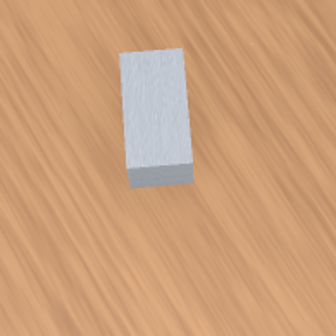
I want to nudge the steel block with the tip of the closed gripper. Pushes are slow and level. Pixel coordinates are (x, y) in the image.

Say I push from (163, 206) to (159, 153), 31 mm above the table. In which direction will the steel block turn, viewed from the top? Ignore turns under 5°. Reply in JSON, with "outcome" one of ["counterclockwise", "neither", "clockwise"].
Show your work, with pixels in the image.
In the image, it goes mostly up.
The center of mass is at (156, 118). Projected to the push's height, it's at (155, 110).
The push's line passes through the center of mass.
Pushing up, through the center of mass, slides it with almost no turn.
Answer: {"outcome": "neither"}
